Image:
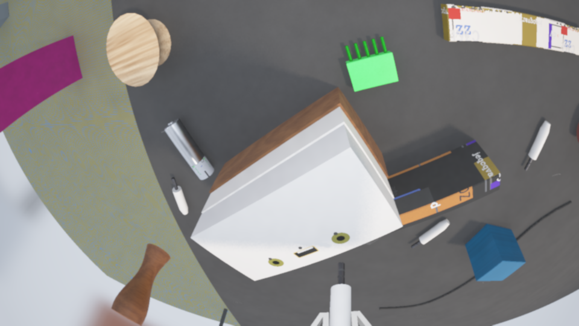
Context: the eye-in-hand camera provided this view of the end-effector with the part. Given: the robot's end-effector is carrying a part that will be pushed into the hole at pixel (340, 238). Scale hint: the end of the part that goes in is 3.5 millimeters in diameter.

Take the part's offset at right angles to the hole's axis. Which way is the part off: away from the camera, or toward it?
away

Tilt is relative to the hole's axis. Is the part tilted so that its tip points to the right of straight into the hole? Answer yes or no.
yes

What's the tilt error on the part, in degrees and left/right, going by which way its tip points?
3° right
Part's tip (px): [341, 263]
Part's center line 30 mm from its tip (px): [340, 320]
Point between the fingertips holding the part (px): [339, 313]
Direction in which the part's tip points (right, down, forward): [0.14, -0.56, 0.82]
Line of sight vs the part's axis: 59 degrees
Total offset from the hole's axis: 9.0 mm
